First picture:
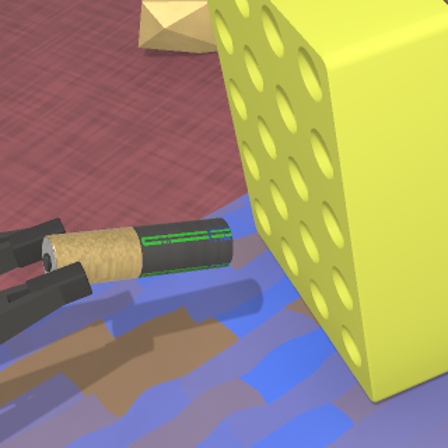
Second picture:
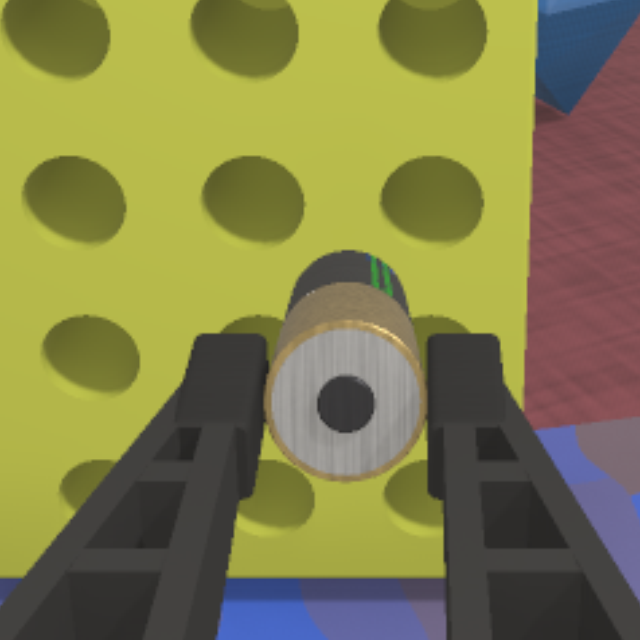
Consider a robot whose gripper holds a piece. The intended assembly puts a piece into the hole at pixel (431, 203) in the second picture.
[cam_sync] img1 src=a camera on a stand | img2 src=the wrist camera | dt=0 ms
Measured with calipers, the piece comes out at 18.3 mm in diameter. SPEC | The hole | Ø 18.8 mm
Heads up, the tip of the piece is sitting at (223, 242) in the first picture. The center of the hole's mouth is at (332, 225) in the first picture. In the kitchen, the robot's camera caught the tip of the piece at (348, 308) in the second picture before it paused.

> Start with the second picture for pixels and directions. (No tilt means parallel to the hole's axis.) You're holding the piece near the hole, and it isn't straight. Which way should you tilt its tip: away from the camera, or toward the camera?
toward
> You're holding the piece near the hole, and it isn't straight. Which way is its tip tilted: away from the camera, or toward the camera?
away
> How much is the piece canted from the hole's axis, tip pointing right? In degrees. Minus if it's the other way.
-2
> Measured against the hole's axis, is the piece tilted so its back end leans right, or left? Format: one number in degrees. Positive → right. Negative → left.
+2
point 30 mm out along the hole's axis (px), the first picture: (258, 254)
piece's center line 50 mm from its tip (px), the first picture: (91, 257)
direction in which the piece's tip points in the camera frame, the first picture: [0.86, -0.15, 0.48]
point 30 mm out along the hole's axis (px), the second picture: (433, 280)
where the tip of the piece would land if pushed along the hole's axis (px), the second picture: (357, 205)
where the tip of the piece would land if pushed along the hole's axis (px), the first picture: (318, 206)
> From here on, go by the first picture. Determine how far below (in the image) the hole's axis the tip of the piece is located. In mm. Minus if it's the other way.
-8
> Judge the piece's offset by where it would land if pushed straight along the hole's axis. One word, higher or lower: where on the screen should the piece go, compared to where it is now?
lower
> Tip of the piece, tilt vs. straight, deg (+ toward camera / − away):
-15°
